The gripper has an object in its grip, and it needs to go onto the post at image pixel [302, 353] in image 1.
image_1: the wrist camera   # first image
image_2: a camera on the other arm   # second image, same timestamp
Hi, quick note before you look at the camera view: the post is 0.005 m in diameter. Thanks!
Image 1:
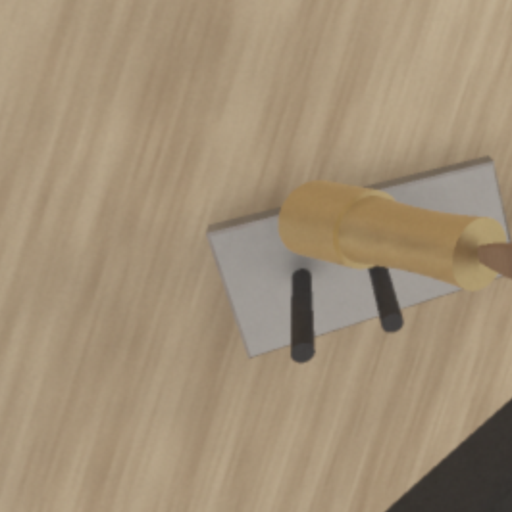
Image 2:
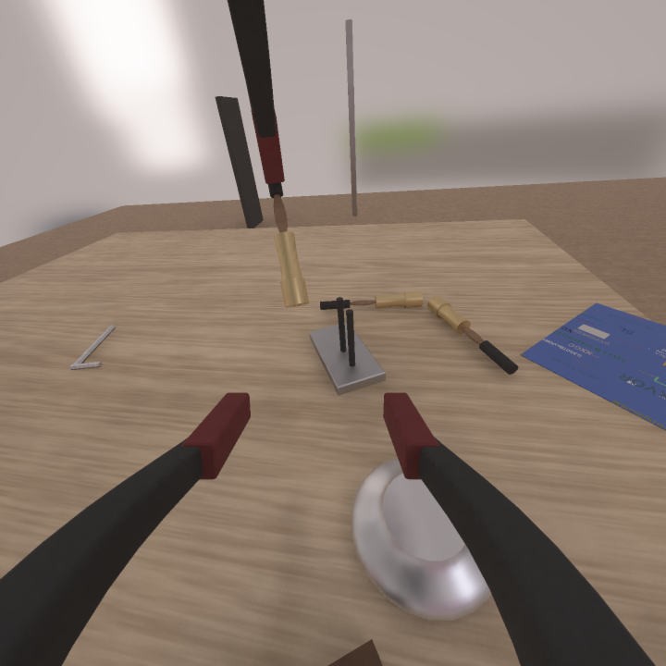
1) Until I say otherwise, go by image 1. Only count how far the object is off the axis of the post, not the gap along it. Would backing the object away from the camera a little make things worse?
No
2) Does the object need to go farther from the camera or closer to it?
Farther from the camera, by 35 mm.
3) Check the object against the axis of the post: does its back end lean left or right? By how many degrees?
34.7° right
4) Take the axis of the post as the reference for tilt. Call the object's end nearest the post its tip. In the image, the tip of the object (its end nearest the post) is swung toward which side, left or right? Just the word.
left
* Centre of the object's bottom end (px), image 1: [314, 217]
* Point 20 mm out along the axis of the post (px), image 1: [303, 395]
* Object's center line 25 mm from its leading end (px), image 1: [396, 235]
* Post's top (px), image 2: [349, 311]
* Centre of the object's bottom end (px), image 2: [297, 305]
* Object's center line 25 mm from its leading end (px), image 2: [290, 268]
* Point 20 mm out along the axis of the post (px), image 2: [348, 284]
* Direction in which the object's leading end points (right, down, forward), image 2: [0.18, 0.98, 0.03]
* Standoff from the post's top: 0.8 cm
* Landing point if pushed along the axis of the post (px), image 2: [298, 315]
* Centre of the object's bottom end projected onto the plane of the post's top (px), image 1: [313, 207]
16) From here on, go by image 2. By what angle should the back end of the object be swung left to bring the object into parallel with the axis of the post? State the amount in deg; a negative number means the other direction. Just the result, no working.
-3.8
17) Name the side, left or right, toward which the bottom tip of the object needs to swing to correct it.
left
